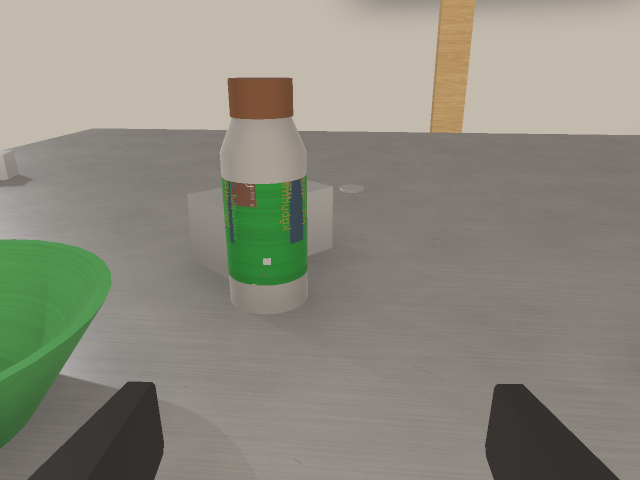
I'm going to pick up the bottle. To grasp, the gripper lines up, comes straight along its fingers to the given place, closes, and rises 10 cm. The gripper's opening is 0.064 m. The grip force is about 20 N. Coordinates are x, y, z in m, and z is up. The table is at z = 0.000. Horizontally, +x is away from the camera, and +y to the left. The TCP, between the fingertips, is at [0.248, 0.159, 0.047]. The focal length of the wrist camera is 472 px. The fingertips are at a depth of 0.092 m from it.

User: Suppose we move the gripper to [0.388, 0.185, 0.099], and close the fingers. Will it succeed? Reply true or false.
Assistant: true
